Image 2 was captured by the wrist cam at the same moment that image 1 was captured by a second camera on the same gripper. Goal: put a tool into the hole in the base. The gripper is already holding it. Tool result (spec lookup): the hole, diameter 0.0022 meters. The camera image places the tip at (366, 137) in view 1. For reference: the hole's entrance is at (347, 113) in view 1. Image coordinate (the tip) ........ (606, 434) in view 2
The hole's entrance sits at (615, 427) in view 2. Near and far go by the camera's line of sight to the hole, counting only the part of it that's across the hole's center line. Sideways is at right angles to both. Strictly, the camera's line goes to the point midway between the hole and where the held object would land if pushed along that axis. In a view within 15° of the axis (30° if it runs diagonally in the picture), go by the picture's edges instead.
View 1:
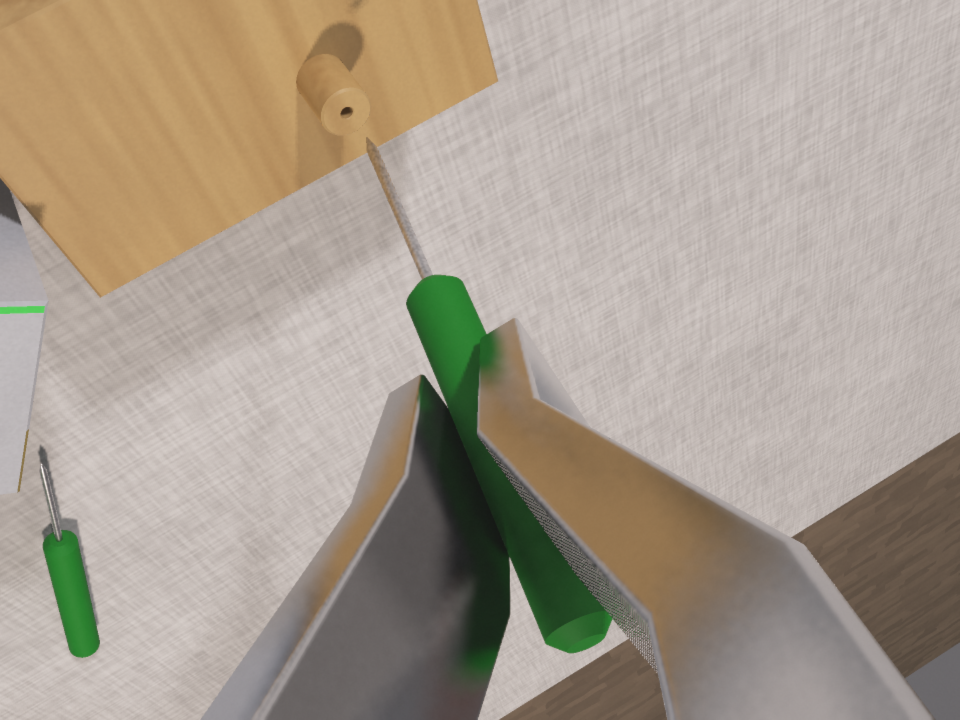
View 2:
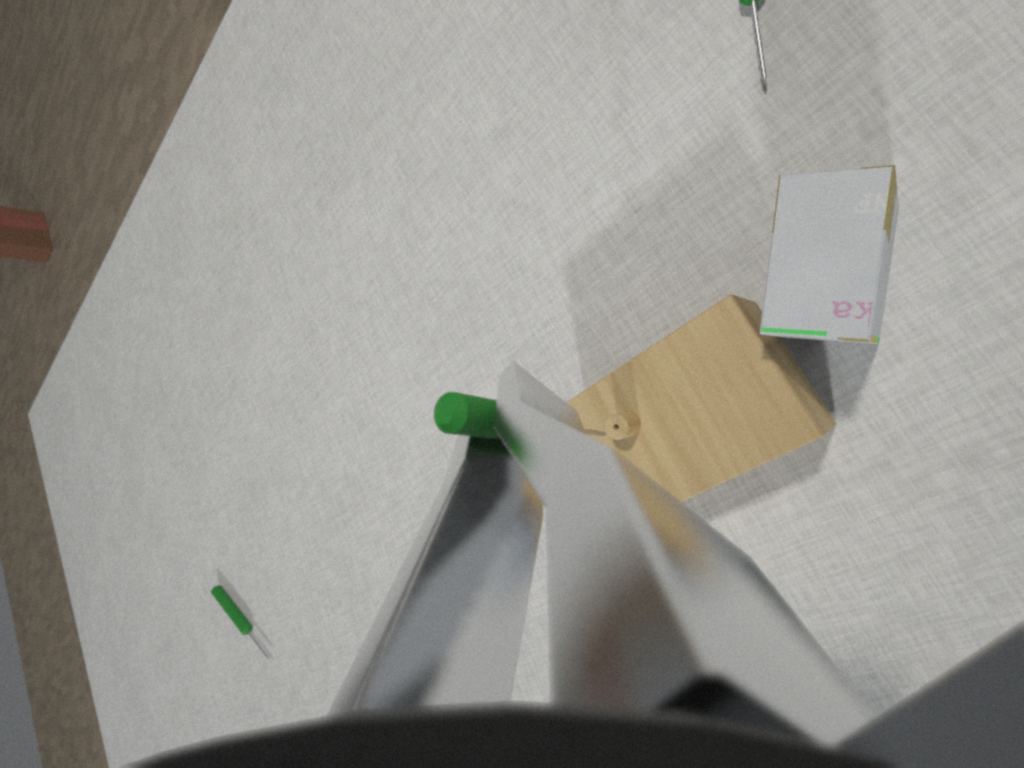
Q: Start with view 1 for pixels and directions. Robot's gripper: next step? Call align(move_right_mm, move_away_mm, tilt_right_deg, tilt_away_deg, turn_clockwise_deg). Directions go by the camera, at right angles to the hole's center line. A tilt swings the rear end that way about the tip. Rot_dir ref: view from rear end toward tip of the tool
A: align(-0.2, 1.7, 10, -5, 0)
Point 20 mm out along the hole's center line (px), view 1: (396, 179)
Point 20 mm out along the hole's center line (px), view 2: (589, 433)
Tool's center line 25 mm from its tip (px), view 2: (575, 430)
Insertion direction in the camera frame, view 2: [0.58, -0.05, 0.81]
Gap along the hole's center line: 9.9 mm
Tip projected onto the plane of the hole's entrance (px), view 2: (618, 431)
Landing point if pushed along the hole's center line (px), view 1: (343, 105)

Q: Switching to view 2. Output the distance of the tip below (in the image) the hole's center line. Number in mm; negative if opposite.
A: 1.6

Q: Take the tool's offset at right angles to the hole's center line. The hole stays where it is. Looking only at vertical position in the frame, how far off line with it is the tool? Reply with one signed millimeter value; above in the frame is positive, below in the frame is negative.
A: -1.6 mm

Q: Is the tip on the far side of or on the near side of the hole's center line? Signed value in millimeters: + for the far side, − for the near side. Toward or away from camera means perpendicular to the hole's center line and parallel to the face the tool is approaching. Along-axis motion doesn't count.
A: -0.5

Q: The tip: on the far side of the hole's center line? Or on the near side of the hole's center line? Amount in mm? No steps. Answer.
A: 0.5 mm to the near side
